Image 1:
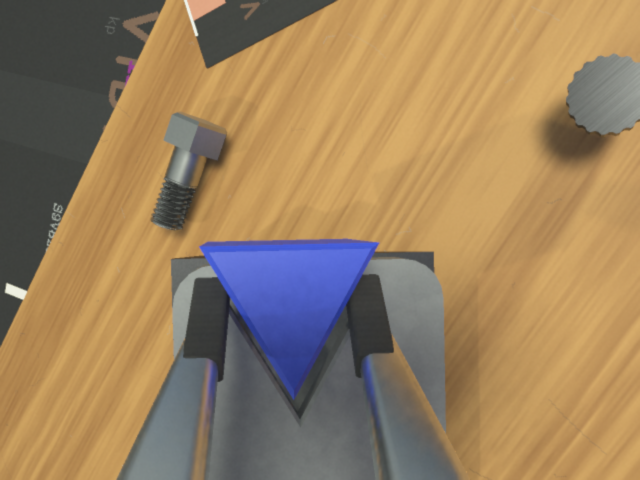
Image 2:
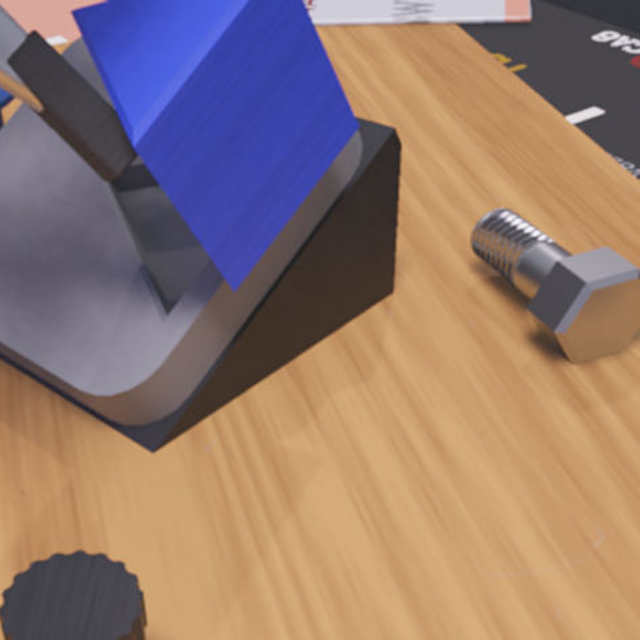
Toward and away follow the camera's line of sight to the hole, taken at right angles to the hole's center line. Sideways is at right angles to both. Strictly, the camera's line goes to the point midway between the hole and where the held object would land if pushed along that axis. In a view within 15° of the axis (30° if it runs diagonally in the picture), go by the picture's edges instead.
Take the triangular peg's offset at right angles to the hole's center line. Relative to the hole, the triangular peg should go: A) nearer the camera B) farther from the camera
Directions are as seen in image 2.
B
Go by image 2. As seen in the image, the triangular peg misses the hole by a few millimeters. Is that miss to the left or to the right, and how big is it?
To the right, 11 mm
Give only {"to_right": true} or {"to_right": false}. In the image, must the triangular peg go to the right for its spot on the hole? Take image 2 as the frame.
{"to_right": false}
